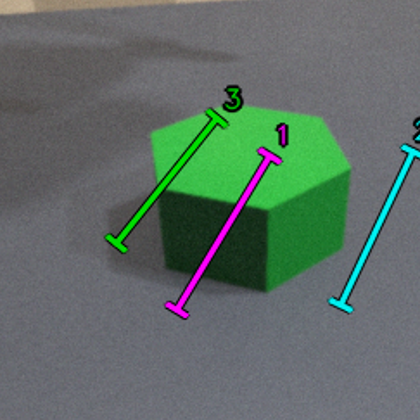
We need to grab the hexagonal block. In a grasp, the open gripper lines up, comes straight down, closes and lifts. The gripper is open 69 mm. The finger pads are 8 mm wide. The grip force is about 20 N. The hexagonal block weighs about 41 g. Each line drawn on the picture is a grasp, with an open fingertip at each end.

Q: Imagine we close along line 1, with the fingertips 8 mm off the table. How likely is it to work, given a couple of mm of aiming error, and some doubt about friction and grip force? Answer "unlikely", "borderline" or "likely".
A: likely
